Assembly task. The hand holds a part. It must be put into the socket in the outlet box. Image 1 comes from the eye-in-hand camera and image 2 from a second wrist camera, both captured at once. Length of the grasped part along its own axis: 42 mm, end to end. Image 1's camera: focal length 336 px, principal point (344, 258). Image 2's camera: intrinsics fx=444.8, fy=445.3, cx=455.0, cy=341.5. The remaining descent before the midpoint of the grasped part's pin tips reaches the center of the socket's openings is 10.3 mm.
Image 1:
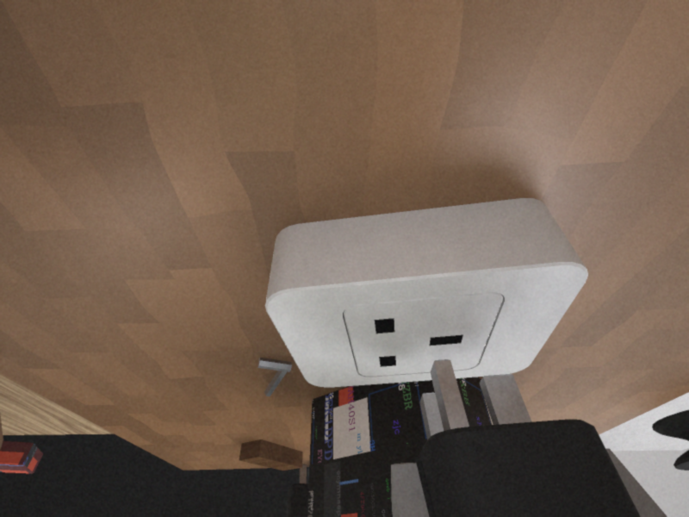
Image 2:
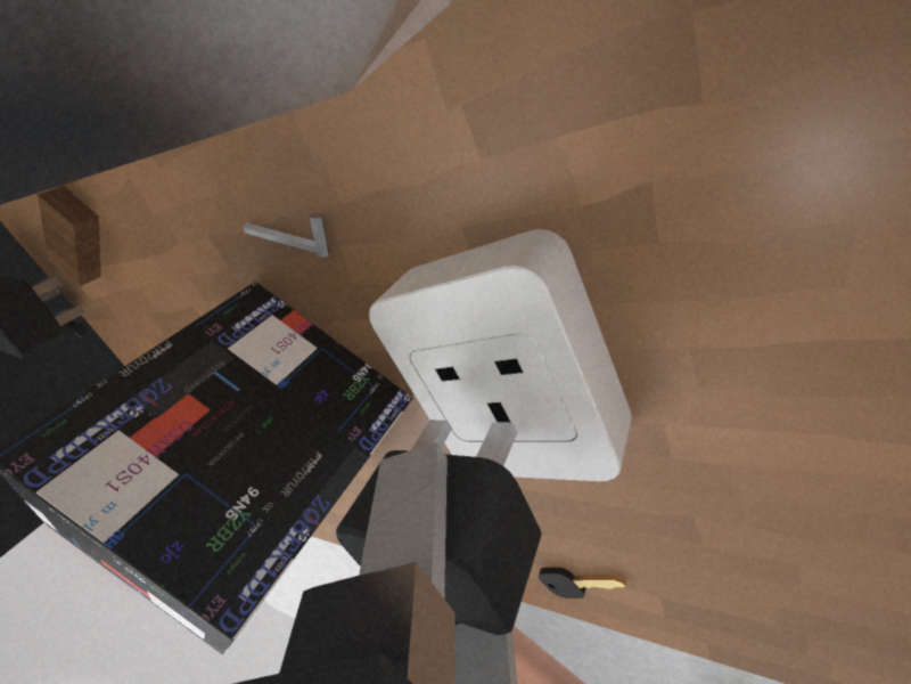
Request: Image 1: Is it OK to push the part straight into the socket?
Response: No. Swing the part's rear end 2° left, pivoting on its leading end. Roll it 5° counterclockwise, as seen from its rear end. Move the part 11 mm left and 5 mm to the near side. Then guide it straight in.
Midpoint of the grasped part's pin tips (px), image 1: (467, 379)
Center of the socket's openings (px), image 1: (419, 342)
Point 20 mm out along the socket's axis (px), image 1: (433, 416)
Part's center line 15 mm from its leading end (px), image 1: (486, 440)
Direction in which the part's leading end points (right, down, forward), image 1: [-0.06, -0.75, 0.66]
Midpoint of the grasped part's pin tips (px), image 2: (483, 446)
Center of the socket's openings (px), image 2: (489, 395)
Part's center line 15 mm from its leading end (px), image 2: (463, 488)
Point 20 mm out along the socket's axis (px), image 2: (462, 443)
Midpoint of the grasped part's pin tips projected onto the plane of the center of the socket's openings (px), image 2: (495, 423)
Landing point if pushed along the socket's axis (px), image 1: (458, 344)

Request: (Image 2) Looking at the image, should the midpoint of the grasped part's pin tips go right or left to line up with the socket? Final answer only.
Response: Left

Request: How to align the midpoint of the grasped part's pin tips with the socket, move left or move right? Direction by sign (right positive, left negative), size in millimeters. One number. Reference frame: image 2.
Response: -6
